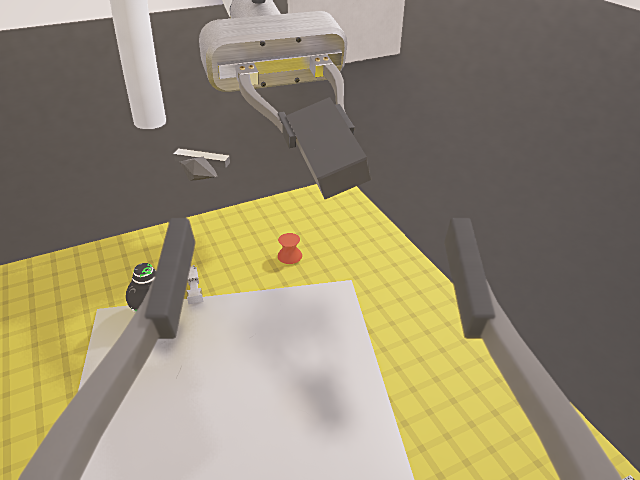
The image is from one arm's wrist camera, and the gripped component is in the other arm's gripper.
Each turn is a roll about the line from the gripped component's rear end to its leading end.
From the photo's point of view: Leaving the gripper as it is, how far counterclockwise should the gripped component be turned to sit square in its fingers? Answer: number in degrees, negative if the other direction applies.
-18.1
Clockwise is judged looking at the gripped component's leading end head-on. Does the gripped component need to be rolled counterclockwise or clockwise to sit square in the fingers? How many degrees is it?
18.1° clockwise
